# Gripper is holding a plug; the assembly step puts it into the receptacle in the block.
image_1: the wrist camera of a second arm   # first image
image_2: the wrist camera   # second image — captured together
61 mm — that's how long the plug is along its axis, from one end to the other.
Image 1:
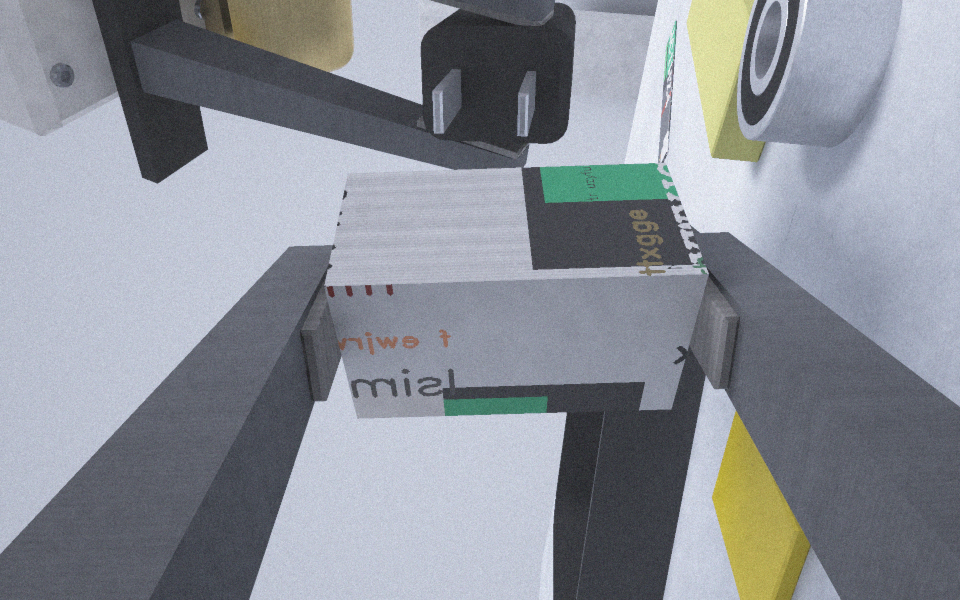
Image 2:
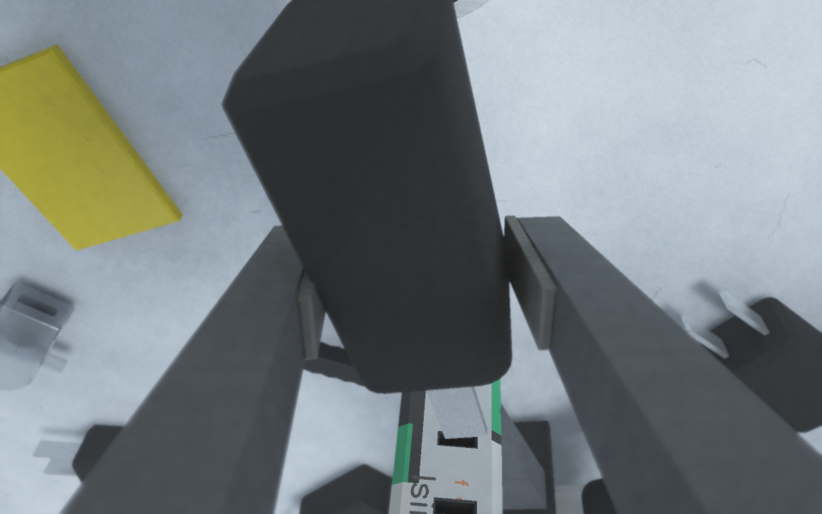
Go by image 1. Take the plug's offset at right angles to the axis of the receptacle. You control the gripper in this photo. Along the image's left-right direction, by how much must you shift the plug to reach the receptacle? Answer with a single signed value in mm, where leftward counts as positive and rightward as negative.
+2.5 mm
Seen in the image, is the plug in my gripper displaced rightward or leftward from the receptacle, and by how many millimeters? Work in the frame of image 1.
Rightward, 2.5 mm
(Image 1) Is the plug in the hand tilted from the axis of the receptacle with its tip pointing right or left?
left
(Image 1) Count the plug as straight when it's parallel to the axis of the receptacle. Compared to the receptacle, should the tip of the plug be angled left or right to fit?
Right.
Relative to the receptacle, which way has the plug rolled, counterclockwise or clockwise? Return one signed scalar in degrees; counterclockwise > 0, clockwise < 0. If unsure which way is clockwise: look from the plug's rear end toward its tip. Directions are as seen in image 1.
+0.5
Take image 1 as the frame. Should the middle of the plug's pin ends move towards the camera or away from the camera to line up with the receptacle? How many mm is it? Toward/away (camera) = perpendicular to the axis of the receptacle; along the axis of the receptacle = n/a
away, 0.5 mm
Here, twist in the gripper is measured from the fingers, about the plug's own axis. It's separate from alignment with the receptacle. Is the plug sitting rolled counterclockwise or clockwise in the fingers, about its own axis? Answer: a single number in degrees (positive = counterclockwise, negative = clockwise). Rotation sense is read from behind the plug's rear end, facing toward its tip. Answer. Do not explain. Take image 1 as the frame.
-8.3
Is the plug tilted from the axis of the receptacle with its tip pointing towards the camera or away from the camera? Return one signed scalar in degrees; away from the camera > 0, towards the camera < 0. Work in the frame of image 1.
-15.5
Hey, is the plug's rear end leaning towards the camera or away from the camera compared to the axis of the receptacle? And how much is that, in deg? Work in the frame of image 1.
away, 15.5°
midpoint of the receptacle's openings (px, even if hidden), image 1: [463, 219]
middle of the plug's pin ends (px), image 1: [479, 114]
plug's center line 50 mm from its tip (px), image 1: [511, 56]
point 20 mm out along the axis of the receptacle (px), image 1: [463, 134]
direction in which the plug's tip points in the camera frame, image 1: [-0.14, 0.47, -0.87]
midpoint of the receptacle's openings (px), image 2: [456, 472]
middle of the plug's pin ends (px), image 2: [467, 398]
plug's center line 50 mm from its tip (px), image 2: [372, 115]
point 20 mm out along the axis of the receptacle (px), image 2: [462, 426]
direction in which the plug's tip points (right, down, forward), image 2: [0.26, 0.75, 0.61]
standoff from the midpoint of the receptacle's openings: 24.7 mm
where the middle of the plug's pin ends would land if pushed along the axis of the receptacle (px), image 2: [459, 459]
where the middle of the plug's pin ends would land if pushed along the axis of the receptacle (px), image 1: [483, 216]
